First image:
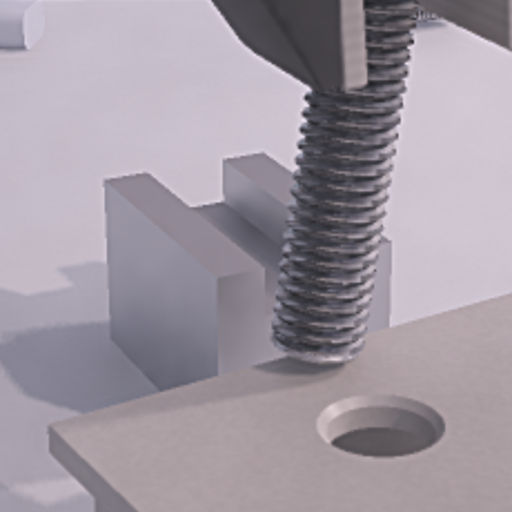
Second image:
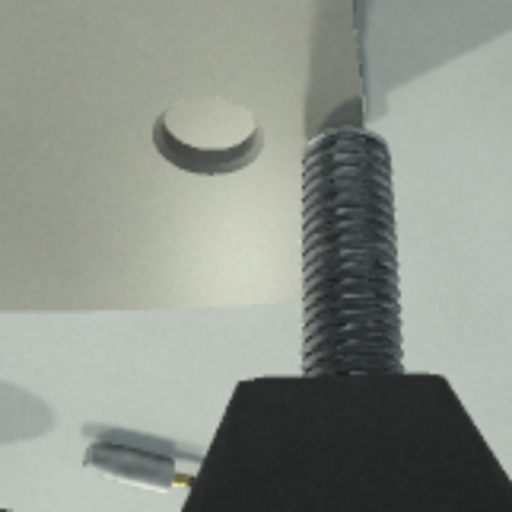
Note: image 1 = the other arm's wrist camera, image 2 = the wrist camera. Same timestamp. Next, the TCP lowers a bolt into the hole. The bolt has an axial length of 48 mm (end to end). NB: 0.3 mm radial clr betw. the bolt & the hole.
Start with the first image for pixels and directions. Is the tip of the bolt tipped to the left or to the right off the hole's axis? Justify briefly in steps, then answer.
Tip at [316, 345]
30 mm back along its center line: [359, 62]
If it were straight, that would be at [318, 64]
The difference has a component of 40.8 px to the right
At about 10.39 px/mm, that's 40.8 / 10.39 = 3.9 mm
Its rear end leans asin(3.9 / 30) = 7° that way, so its tip points to the left
Answer: Left

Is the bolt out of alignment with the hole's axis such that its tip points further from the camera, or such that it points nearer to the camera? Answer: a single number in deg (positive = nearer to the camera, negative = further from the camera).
4

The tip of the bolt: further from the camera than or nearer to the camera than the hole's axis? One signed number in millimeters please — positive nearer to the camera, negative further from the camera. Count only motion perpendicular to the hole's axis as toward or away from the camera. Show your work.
The first image: tip at [316, 345], hole at [381, 424]
The second image: tip at [345, 151], hole at [208, 137]
Let g be the gap along the axis, d the offset away from the first image's camera, and s the offset to the right in the first image
s ≈ -6.6 mm
In the first image it looks 7.9 mm out along the axis: 0.87 g + 0.49 d + 0.01 s = 7.9
In the second image it looks 14.9 mm across the axis (right is positive): 0.93 d - 0.36 s = 14.9
Solving: g = 1.6 mm, d = 13.5 mm
Answer: -13.5
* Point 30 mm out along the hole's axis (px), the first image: [388, 128]
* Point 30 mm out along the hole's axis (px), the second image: [189, 377]
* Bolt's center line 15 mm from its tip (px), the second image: [349, 274]
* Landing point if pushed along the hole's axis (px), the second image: [345, 140]
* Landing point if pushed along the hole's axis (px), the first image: [316, 359]
